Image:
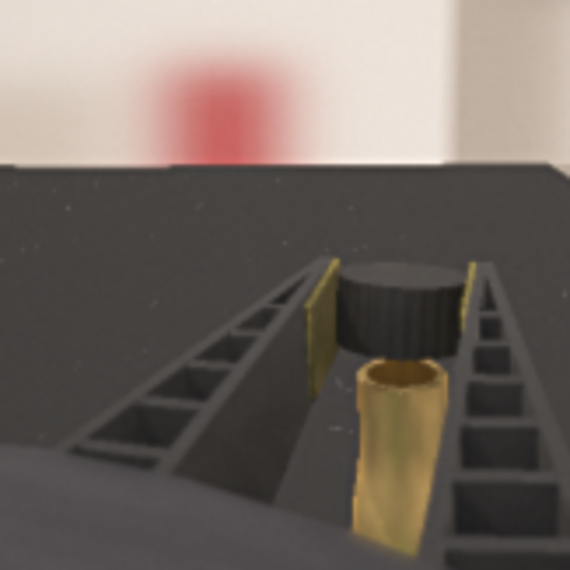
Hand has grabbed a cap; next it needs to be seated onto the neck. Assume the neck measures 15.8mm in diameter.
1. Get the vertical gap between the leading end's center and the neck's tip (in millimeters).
5.7
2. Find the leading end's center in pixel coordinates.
(402, 343)
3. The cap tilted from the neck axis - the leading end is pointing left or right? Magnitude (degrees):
2 degrees left
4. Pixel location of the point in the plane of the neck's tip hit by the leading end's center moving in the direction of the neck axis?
(402, 372)
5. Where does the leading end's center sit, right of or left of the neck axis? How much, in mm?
0.0 mm
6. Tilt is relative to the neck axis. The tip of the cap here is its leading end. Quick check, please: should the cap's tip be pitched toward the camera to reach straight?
No
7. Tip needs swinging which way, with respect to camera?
Away from the camera.
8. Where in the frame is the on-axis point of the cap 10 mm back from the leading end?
(404, 287)
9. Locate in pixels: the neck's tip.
(402, 372)
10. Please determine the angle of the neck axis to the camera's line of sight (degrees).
67
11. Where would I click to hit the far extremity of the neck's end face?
(402, 356)
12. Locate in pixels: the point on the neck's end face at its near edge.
(402, 390)
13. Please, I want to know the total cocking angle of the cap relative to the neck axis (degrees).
7
